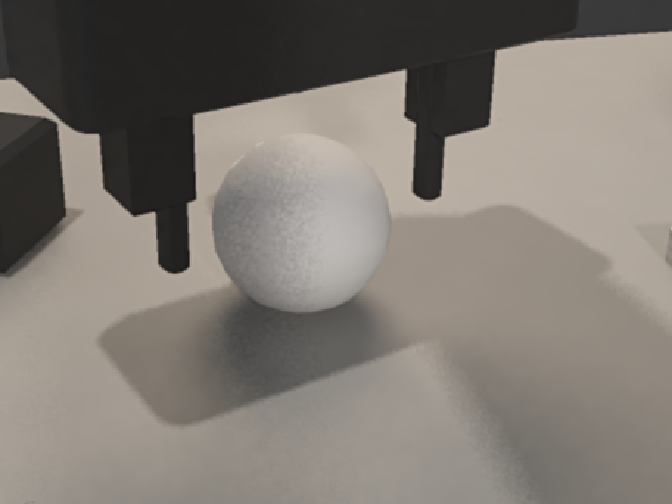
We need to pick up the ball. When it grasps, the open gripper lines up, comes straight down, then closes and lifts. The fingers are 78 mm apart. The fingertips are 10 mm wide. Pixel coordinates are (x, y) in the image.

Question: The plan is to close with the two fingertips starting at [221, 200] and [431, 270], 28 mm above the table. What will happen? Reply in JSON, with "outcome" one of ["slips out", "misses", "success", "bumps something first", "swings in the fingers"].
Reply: {"outcome": "success"}
